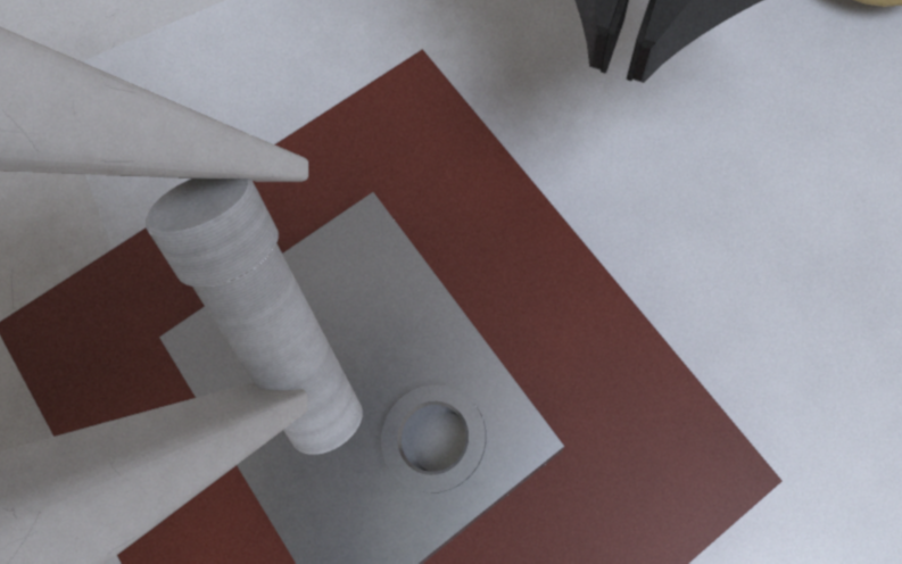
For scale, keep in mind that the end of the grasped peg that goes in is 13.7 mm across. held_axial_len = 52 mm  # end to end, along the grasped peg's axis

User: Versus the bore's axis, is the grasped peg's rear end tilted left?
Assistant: Yes
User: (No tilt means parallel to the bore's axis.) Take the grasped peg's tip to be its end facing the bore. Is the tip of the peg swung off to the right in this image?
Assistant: Yes.
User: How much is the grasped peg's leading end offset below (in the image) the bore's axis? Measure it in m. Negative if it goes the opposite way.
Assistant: 0.0004
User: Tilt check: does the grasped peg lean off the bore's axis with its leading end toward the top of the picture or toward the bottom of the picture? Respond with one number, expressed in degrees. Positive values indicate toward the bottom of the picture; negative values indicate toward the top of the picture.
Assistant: 32
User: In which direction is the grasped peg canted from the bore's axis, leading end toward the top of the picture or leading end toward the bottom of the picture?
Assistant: Down
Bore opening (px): [433, 437]
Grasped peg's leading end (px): [326, 422]
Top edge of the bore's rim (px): [434, 404]
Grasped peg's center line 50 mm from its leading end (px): [203, 208]
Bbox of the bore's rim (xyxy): [400, 404, 465, 471]
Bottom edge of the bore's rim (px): [431, 471]
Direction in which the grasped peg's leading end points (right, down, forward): [0.20, 0.78, 0.59]
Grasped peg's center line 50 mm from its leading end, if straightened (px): [217, 383]
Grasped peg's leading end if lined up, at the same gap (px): [403, 420]
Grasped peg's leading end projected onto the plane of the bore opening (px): [372, 439]
